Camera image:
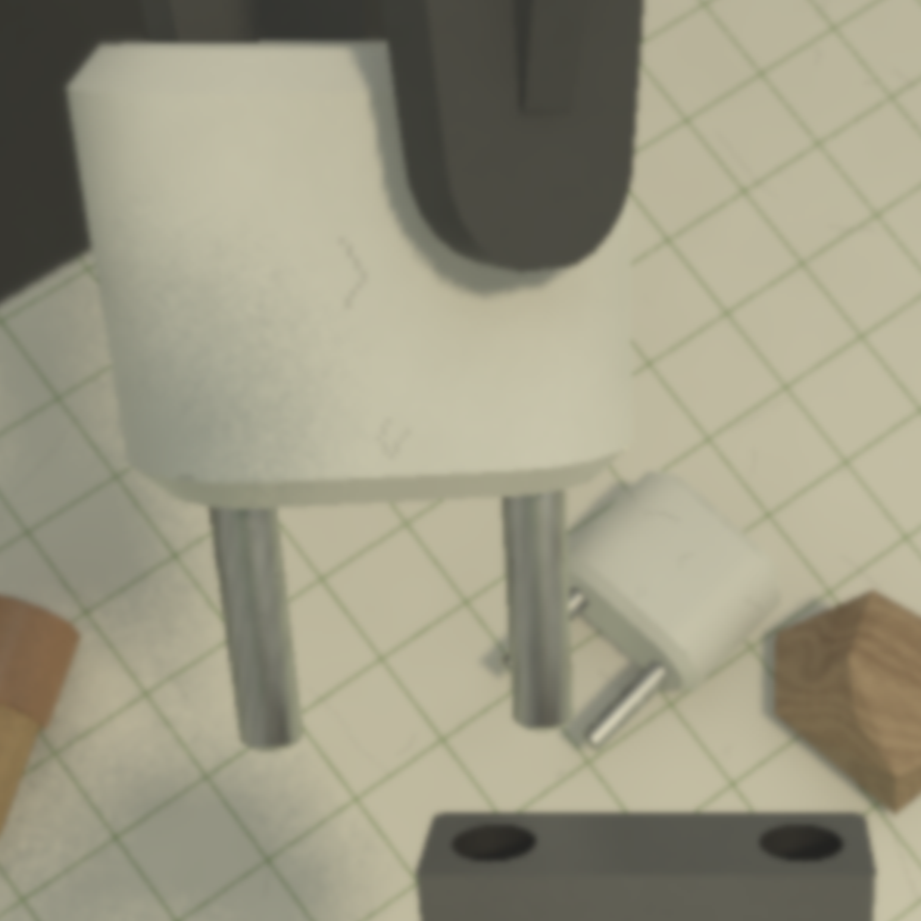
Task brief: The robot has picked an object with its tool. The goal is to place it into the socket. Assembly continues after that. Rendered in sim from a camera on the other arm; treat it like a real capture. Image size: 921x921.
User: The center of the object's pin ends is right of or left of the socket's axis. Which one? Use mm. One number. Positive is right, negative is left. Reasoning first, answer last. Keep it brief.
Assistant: Tip at (409, 732), socket at (647, 842)
Gap along the axis ≈ 0.2 mm
Pushed straight in, it lands at (410, 735)
Its miss has a component of 230.2 px left
Scale that way ≈ 15.14 px/mm
Offset = 230.2 / 15.14 = 15.2 mm
=> -15.2
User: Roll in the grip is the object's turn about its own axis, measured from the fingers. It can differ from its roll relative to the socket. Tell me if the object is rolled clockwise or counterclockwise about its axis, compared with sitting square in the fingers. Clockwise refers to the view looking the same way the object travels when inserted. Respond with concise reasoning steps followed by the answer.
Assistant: Across its tip, its midline runs from (241, 744) to (572, 720)
Square in the fingers, that would run from (258, 774) to (545, 695)
So it's rolled about 28° clockwise
=> Clockwise
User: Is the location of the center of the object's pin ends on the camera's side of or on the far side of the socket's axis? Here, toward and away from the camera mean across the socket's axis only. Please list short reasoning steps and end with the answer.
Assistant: Tip at (409, 732), socket at (647, 842)
Gap along the axis ≈ 0.2 mm
Pushed straight in, it lands at (410, 735)
Its miss has a component of 118.4 px away from the camera
Scale that way ≈ 6.26 px/mm
Offset = 118.4 / 6.26 = 18.9 mm
=> Far side
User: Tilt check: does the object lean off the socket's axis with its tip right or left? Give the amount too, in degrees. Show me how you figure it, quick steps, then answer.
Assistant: Tip at (409, 732)
30 mm back along its center line: (372, 287)
If it were straight, that would be at (371, 287)
The difference has a component of 0.8 px right
At about 16.22 px/mm, that's 0.8 / 16.22 = 0.0 mm
Its back end leans asin(0.0 / 30) = 0° that way
=> 0 degrees
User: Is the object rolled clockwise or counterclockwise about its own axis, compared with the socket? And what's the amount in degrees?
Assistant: 11 degrees counterclockwise
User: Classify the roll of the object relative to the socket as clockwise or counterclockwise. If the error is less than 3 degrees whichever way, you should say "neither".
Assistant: Counterclockwise
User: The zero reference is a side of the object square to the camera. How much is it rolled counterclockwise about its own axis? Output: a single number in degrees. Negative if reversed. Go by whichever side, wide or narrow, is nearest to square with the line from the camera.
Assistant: +1
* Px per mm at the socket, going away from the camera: 7.3
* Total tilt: 0 degrees
